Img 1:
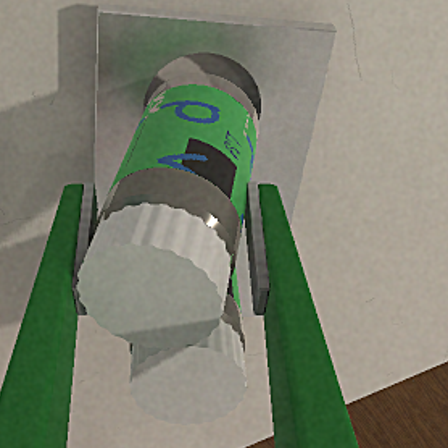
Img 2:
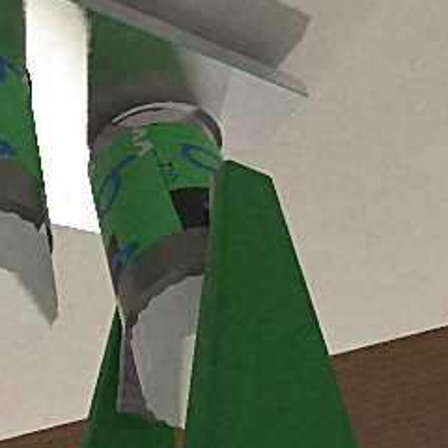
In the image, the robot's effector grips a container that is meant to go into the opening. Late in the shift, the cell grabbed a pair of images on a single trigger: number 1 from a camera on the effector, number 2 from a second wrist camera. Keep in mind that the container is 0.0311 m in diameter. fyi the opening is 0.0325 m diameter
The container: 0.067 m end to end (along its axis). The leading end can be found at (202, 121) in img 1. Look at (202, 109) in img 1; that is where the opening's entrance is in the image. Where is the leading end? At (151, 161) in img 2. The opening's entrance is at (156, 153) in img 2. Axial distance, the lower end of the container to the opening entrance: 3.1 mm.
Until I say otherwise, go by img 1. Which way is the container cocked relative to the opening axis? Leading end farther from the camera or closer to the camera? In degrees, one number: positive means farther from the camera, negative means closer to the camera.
-4.1
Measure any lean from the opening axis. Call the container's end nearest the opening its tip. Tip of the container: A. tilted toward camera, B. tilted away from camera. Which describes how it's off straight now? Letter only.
A
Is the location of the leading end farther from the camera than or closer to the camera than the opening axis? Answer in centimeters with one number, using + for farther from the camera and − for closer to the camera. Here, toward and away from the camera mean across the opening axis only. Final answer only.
0.2
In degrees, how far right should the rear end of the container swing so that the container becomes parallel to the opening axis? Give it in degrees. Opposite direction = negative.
11.7
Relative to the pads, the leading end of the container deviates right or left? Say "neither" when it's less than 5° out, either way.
Right
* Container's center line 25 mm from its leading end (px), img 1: (186, 174)
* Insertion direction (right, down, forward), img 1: [0.00, -0.58, 0.81]
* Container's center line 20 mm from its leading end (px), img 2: (169, 212)
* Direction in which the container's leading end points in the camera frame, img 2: [-0.23, -0.68, 0.70]
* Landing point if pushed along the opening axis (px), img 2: (149, 151)
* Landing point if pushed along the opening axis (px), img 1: (201, 116)
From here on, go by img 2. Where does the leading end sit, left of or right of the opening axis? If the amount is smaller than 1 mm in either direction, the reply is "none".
Left
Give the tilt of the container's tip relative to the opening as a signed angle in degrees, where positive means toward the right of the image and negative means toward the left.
-2.5°
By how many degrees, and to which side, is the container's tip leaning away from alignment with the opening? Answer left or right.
2.5 degrees, left
